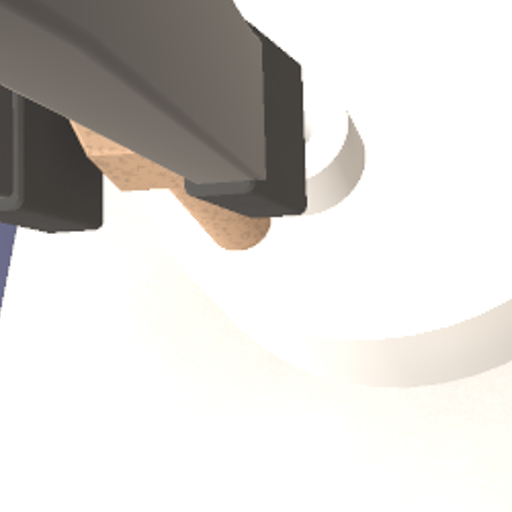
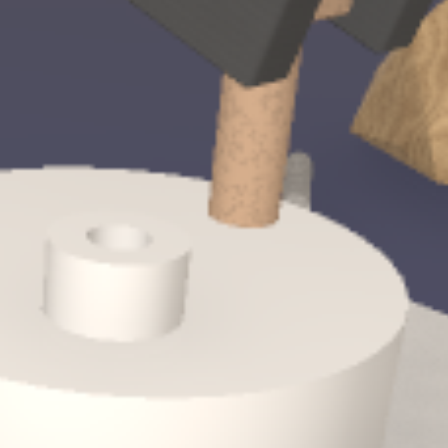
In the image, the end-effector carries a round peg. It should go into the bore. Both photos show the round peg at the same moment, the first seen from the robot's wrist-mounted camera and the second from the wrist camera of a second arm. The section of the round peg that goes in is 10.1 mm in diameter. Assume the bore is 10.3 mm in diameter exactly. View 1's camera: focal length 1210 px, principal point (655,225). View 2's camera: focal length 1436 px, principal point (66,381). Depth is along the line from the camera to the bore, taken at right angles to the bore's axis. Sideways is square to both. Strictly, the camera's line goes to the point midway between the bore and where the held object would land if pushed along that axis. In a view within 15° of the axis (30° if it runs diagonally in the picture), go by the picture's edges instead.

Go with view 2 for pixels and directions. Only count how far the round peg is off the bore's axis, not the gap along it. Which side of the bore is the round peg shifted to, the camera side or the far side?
The camera side, 16.5 mm.

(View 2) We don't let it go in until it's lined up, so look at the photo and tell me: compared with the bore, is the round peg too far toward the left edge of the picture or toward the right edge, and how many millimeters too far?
Toward the right edge, 18.1 mm

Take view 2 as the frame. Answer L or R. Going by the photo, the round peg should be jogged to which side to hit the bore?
L

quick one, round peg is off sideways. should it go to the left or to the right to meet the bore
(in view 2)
to the left
